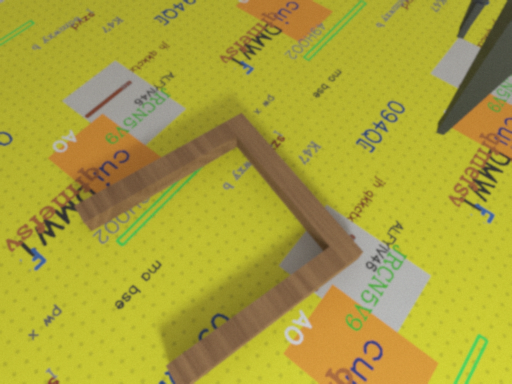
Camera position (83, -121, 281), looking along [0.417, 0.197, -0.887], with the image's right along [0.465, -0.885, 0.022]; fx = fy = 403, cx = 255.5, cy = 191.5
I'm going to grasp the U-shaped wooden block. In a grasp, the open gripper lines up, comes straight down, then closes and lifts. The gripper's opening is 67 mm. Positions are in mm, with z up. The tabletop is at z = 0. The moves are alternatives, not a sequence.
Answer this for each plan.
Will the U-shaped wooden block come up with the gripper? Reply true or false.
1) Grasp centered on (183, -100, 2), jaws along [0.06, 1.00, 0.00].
false
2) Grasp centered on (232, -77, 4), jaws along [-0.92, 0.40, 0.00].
true
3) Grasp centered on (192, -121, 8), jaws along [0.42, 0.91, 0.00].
true
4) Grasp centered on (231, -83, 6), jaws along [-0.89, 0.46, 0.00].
true
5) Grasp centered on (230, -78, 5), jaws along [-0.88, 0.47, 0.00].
true
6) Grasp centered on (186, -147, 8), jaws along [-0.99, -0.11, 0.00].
false
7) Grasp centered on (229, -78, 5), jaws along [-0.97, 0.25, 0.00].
true
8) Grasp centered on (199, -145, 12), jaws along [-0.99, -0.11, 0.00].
false
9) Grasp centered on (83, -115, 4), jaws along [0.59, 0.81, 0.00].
false
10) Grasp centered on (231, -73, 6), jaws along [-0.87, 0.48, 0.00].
true
